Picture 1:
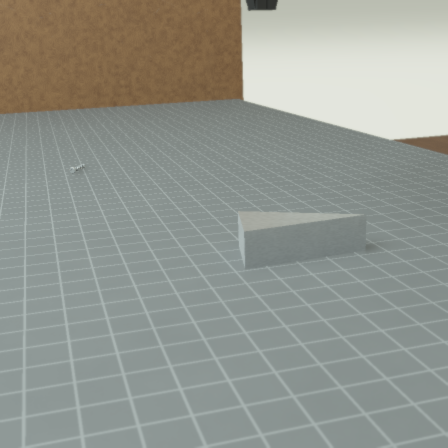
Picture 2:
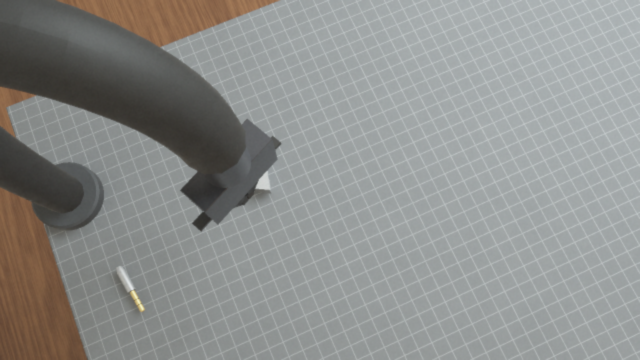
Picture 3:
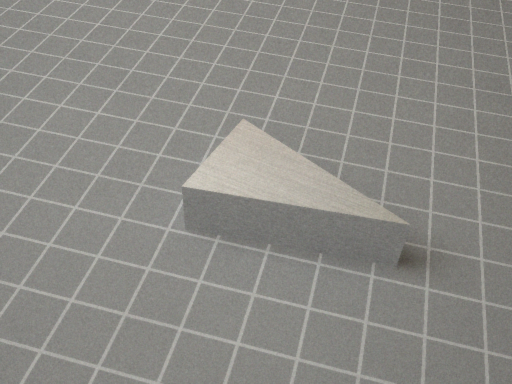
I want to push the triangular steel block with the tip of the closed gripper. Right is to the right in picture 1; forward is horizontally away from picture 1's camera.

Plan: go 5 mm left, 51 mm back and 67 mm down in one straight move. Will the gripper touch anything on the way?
No
